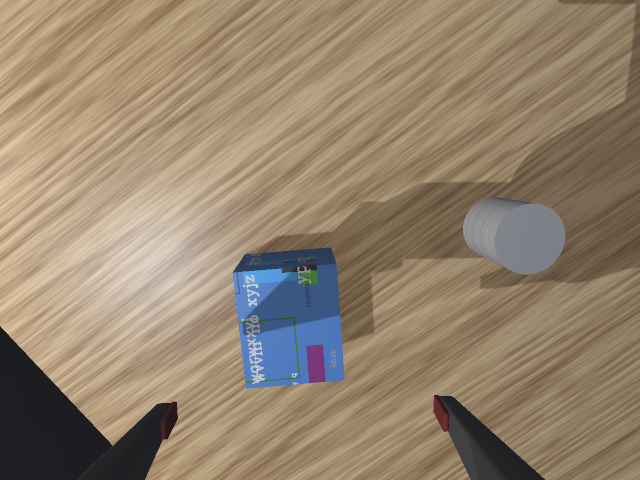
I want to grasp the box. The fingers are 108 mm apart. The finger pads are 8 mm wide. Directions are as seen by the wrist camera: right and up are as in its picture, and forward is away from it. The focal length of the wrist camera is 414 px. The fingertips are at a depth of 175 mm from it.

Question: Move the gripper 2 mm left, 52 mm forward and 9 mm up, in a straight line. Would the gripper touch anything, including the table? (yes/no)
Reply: no

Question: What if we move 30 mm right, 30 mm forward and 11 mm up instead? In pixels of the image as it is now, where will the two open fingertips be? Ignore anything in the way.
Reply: (259, 362) and (476, 357)

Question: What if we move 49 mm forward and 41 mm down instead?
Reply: (208, 448) and (408, 442)

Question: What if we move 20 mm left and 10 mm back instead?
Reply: (118, 419) and (390, 412)

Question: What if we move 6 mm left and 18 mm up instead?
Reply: (162, 366) and (418, 360)
